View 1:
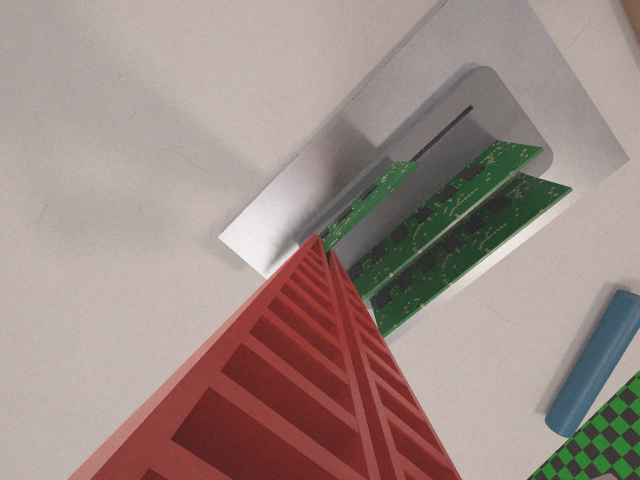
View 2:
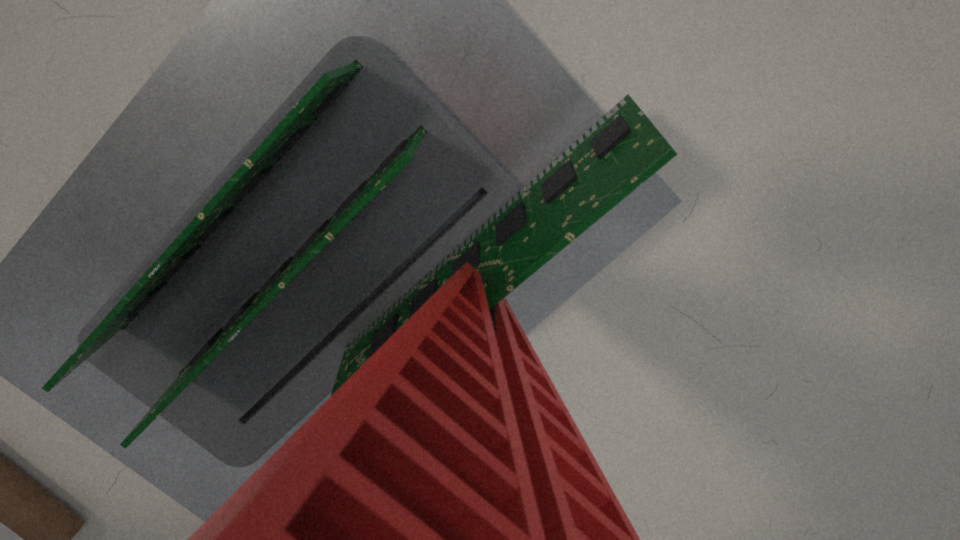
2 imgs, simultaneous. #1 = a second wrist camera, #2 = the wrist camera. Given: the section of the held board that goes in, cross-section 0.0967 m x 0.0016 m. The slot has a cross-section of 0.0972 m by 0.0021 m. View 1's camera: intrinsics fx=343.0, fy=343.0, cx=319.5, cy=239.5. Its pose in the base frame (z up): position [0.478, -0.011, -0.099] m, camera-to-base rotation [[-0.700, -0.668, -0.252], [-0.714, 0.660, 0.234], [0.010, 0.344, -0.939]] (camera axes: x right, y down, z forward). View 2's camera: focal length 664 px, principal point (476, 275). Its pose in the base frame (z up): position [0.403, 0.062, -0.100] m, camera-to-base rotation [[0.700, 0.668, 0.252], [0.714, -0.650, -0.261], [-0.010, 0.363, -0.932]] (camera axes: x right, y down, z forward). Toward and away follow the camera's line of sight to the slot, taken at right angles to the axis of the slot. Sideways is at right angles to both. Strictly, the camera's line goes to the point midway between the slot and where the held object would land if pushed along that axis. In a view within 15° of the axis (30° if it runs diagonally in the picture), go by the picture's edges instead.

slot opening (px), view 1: (388, 183)
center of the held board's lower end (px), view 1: (320, 234)
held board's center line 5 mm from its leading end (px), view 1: (320, 236)
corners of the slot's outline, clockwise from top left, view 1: (317, 245), (466, 108), (469, 111), (320, 248)
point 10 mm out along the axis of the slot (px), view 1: (393, 187)
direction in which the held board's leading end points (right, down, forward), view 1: [0.00, -0.22, 0.98]
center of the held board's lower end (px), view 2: (475, 234)
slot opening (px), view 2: (354, 314)
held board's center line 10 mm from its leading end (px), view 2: (475, 252)
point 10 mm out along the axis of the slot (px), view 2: (347, 331)
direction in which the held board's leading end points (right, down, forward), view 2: [0.00, -0.48, 0.88]
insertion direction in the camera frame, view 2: [0.01, -0.36, 0.93]
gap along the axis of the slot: 4 mm
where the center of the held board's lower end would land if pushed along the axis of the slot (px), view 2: (475, 229)
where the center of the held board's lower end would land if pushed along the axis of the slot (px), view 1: (320, 231)
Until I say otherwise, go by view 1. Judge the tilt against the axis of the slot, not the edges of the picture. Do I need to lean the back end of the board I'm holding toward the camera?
No.
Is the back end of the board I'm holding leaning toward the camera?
Yes.
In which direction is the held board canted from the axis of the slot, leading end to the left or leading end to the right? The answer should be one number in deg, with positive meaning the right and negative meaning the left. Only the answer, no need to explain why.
-3
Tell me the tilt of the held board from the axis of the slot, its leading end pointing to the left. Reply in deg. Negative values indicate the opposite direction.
3
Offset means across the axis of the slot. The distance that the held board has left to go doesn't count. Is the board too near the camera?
No
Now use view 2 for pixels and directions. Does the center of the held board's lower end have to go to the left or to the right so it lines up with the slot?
left
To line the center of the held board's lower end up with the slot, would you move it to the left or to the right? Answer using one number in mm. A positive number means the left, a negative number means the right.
24
